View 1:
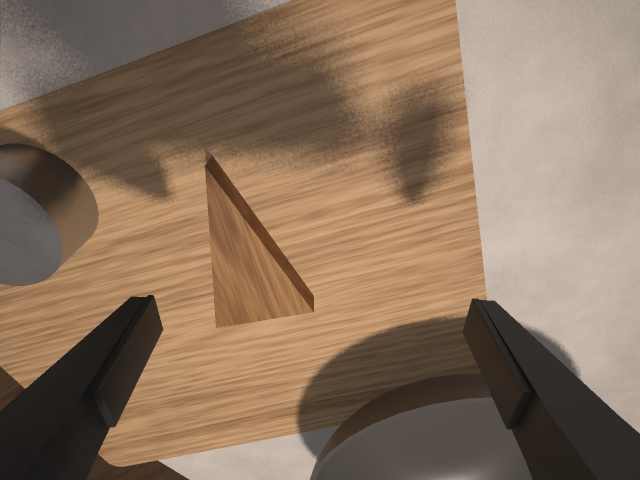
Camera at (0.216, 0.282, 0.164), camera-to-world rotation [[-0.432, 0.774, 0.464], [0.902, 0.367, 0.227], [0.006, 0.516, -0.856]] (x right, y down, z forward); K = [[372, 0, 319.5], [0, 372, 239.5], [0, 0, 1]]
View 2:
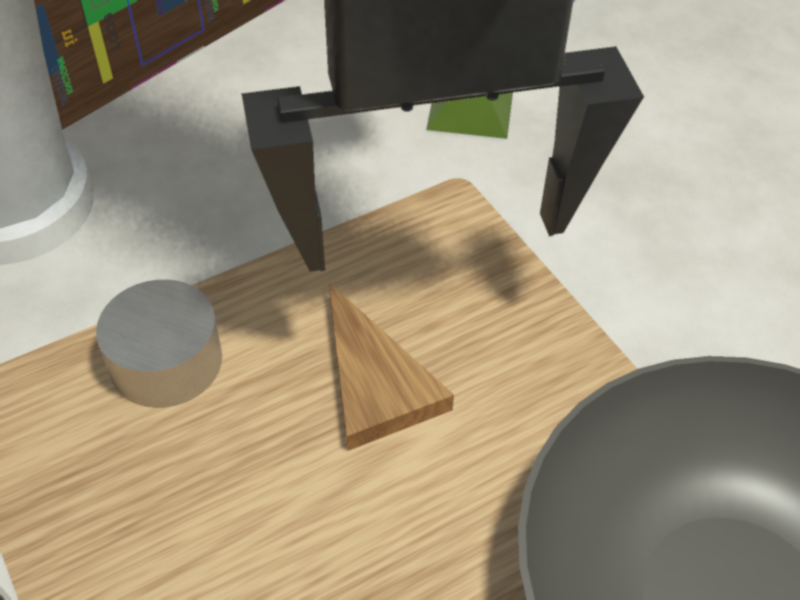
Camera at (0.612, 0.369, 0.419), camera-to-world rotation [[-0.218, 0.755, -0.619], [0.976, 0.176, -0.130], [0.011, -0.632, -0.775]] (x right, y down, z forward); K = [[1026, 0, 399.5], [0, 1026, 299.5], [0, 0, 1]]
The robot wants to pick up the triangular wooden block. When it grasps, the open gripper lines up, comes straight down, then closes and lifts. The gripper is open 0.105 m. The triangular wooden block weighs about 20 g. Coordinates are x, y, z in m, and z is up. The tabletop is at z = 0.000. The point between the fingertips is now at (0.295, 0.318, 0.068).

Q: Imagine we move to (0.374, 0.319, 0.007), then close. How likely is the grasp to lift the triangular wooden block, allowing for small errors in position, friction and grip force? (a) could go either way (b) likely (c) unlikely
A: c

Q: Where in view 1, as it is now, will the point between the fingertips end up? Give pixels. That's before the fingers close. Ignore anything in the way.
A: (258, 334)

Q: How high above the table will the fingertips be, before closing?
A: 0.007 m
